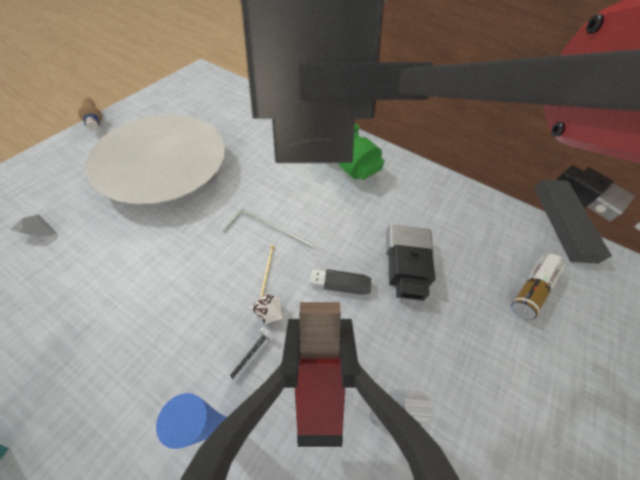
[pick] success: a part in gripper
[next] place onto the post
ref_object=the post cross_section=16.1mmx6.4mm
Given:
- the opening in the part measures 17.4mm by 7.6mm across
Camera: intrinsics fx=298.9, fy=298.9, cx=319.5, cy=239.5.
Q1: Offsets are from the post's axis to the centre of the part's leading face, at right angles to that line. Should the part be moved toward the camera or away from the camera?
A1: toward the camera

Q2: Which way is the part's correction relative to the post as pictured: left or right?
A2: Right

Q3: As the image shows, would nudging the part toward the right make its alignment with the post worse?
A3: No

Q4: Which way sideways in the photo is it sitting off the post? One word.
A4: left
